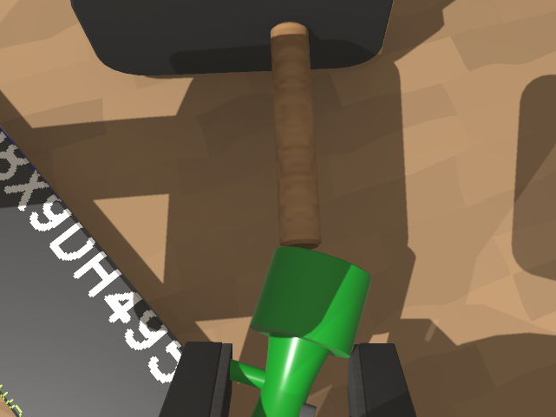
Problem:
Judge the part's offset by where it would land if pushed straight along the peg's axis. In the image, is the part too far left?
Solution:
No
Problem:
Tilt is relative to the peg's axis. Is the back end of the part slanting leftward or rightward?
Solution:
It slants leftward.
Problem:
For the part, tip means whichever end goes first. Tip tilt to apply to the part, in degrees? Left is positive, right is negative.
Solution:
+20°
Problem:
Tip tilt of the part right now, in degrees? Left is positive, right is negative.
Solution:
-20°
